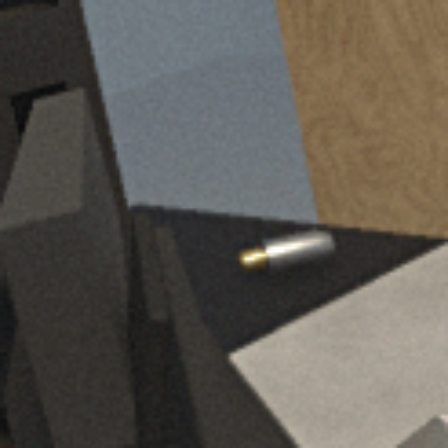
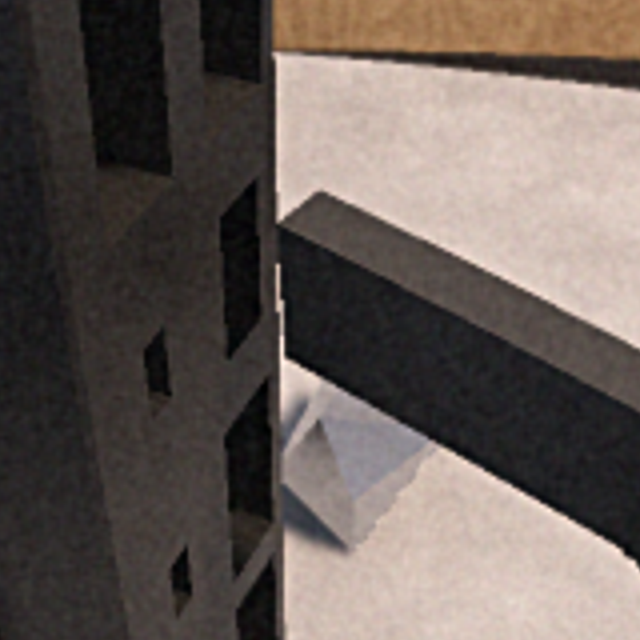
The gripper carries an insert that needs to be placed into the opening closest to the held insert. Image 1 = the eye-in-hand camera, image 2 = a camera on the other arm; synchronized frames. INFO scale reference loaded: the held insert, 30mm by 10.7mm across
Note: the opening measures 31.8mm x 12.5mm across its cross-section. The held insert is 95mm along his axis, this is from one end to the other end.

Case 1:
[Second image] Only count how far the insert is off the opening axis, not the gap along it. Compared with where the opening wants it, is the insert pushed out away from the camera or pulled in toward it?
Pushed out

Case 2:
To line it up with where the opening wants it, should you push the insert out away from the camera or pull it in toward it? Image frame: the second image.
Pull in

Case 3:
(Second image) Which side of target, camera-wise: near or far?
Far.

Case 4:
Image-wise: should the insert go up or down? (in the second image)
Down

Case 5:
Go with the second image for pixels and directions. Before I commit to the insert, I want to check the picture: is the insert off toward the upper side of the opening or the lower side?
It's off toward the upper side in the picture.

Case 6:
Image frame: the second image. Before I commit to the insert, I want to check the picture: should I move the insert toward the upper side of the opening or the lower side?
Move it toward the lower side in the picture.

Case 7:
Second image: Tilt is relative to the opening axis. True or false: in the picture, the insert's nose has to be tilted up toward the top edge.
False

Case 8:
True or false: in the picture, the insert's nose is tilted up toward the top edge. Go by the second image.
True

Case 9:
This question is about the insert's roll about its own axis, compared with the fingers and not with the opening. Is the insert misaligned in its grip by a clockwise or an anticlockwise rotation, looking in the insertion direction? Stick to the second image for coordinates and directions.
Anticlockwise

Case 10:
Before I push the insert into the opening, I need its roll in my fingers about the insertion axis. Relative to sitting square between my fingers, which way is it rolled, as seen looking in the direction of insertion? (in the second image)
Counterclockwise

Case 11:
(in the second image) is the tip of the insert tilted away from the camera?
yes

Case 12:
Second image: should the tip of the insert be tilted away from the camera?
no

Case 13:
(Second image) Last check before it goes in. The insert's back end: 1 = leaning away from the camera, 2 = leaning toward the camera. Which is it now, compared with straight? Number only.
2
